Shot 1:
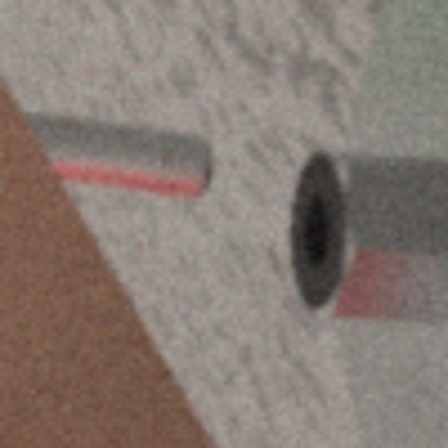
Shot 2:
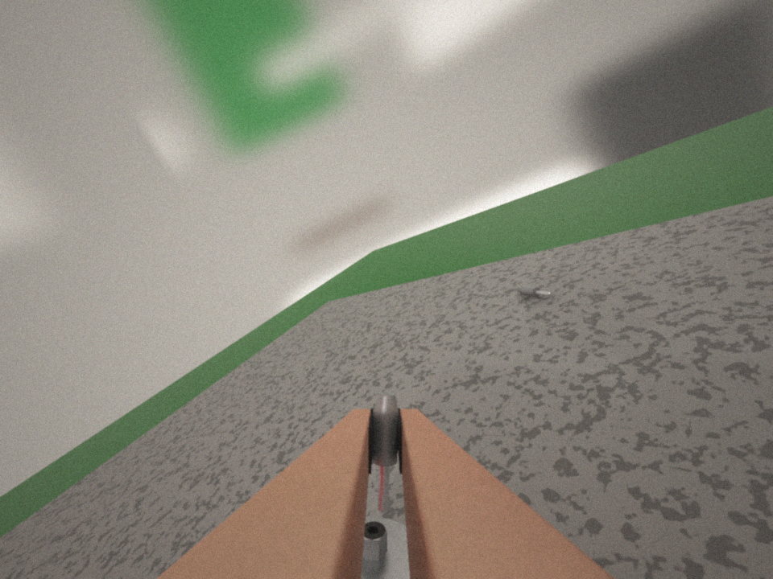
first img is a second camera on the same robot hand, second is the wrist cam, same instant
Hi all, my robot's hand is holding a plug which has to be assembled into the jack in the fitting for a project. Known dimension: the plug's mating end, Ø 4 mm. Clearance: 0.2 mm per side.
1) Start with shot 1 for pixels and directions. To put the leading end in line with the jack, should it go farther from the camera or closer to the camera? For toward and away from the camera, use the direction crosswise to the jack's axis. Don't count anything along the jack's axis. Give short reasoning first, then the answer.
Shot 1: leading end at (206, 170), jack at (317, 230)
Shot 2: leading end at (382, 509), jack at (373, 530)
Let g be the gap along the axis, d the offset away from shot 1's camera, and s the offset downward in shot 1
s ≈ -3.0 mm
In shot 1 it looks 6.4 mm out along the axis: 0.94 g + 0.34 d = 6.4
In shot 2 it looks 3.6 mm across the axis (right is positive): -0.56 d - 0.83 s = 3.6
Solving: g = 7.5 mm, d = -2.0 mm
So: Farther
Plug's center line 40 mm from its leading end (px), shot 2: (386, 401)
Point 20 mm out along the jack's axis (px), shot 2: (373, 476)
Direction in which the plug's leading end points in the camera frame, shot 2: [-0.04, 1.00, -0.04]
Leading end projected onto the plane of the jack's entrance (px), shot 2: (382, 529)
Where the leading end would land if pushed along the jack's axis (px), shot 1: (331, 180)
